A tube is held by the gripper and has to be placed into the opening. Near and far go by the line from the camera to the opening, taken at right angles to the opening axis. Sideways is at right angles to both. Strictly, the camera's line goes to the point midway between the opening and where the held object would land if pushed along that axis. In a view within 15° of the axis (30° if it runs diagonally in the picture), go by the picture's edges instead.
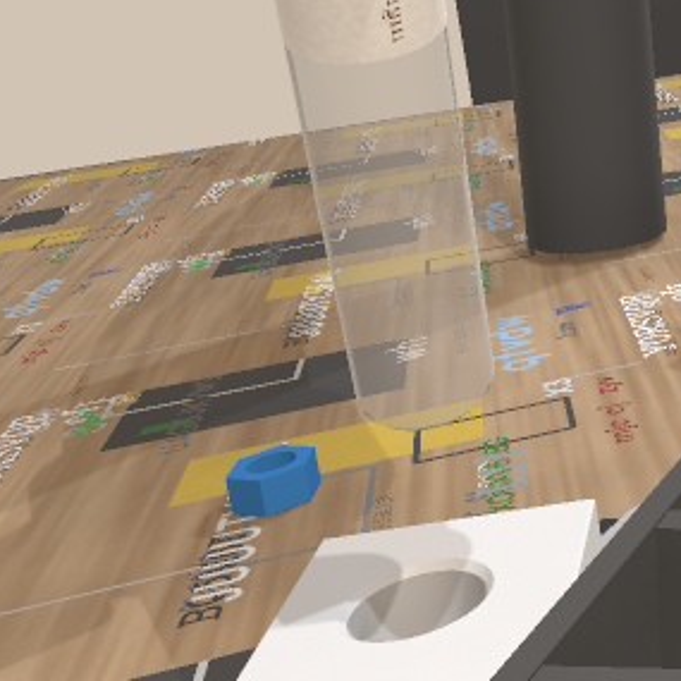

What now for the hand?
Swing the tube's tail end 21.9 degrees farther from the camera, pivoting on its leading end. Move the tube 5.1 mm left and 7.4 mm farther from the camera. Then guide it straight in.
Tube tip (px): [427, 388]
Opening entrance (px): [416, 598]
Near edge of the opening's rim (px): [421, 630]
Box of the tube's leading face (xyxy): [364, 348, 488, 430]
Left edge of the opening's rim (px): [345, 618]
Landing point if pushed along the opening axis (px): [467, 614]
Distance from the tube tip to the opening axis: 9.0 mm
